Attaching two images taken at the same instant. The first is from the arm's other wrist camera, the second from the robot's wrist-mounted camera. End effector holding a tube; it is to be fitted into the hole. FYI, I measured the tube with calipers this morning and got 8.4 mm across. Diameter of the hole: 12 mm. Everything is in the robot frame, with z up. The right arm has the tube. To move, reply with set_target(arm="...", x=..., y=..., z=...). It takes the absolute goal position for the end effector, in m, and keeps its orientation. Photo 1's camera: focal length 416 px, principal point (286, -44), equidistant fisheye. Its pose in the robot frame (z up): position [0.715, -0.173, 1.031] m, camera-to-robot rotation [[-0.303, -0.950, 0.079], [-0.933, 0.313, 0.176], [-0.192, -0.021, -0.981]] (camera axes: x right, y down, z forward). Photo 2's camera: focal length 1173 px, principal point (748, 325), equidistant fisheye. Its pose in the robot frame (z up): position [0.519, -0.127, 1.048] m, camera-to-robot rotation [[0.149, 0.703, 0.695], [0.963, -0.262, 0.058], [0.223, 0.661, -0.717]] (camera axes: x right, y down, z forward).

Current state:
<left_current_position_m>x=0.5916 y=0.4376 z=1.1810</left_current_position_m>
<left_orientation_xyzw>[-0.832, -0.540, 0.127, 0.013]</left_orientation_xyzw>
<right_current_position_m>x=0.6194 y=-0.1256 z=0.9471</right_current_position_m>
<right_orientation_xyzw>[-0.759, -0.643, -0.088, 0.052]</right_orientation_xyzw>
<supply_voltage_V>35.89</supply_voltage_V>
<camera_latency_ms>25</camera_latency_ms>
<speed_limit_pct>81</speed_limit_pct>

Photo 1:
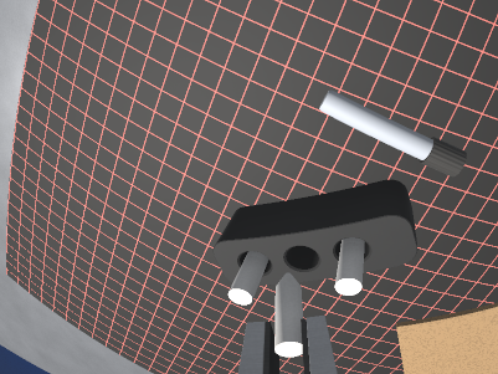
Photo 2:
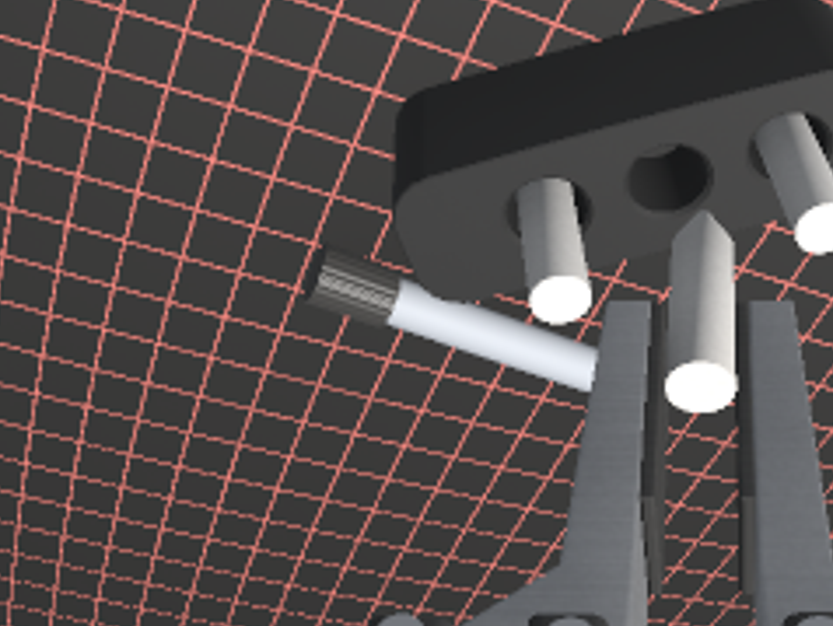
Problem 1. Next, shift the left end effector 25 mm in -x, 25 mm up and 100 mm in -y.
set_target(arm="left", x=0.5666, y=0.3376, z=1.2060)
